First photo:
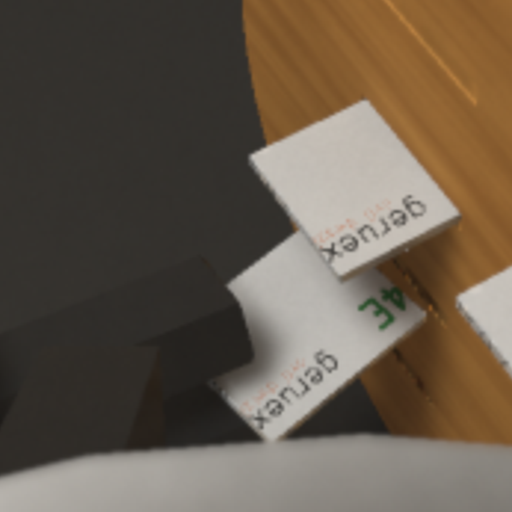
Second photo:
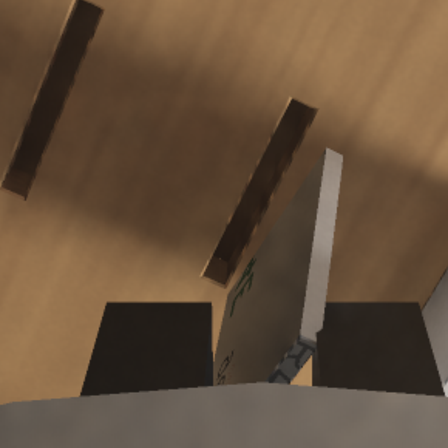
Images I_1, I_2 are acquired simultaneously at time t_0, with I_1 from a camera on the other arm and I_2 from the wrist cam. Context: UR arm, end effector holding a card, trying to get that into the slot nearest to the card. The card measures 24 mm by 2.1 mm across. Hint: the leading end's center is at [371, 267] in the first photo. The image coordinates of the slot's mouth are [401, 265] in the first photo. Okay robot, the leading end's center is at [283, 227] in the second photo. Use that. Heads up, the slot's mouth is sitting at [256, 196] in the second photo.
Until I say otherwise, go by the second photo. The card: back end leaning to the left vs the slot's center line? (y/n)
yes
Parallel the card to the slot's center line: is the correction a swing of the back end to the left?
no
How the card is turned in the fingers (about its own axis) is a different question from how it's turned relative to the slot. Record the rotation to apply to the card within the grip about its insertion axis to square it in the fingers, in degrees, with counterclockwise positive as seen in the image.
+28°
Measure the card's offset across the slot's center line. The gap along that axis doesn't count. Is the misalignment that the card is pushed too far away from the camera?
Yes
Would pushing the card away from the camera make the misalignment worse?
Yes
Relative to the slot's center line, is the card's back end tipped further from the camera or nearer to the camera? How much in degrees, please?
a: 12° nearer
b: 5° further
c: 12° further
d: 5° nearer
c
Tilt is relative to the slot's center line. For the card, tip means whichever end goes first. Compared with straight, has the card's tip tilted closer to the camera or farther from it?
Closer to the camera.
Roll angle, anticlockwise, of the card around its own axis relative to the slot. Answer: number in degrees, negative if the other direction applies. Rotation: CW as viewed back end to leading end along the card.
-3
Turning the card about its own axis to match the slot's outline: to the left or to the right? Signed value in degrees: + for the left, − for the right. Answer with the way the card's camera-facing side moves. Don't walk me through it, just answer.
3
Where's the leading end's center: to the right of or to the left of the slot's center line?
right
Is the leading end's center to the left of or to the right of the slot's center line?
right
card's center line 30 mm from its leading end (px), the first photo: [227, 382]
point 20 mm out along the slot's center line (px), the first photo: [293, 322]
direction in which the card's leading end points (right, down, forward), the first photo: [0.71, -0.60, 0.37]
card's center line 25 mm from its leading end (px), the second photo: [257, 372]
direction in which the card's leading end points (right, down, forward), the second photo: [0.11, -0.65, 0.75]
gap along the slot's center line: 5.6 mm
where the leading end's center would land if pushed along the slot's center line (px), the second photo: [284, 208]
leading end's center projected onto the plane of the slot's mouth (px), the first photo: [402, 251]
